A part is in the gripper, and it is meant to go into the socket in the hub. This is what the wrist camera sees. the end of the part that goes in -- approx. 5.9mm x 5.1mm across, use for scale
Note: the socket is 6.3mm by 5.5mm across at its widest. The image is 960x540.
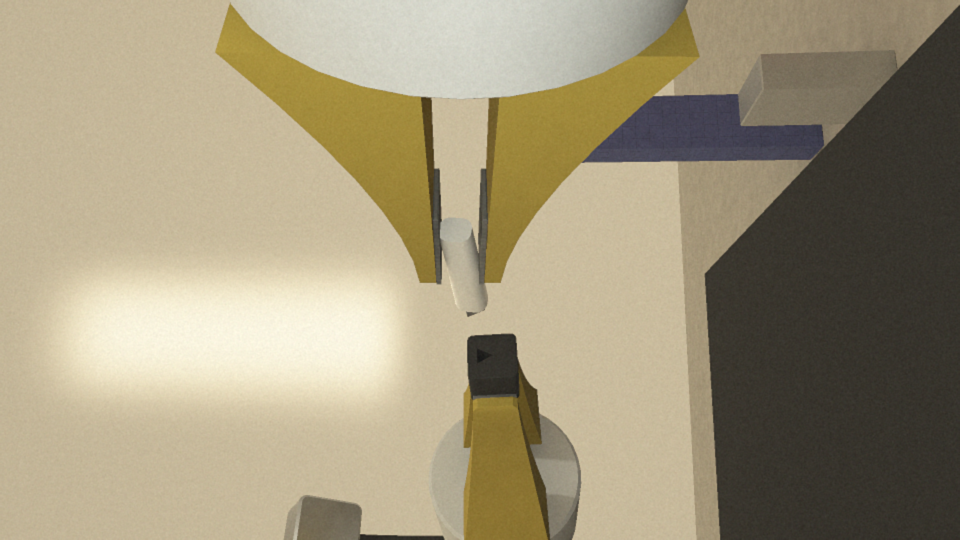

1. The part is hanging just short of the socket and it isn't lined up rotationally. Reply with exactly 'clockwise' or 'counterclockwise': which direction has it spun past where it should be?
clockwise

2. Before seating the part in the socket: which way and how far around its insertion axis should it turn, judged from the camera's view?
counterclockwise 10°

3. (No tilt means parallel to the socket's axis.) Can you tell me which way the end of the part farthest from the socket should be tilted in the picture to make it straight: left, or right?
Right

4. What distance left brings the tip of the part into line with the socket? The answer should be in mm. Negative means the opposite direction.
-0.7

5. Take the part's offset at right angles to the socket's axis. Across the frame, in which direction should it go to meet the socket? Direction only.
right

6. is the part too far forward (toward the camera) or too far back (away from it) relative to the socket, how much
too far forward, 1.6 mm

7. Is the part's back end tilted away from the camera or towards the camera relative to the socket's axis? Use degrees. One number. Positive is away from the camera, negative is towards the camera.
-14

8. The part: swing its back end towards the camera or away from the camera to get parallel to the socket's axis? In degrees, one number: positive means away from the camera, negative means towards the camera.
+14

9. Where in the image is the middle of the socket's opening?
(482, 355)

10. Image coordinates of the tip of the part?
(474, 309)

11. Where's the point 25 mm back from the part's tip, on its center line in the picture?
(465, 274)

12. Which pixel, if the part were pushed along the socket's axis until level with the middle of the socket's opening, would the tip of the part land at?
(480, 359)
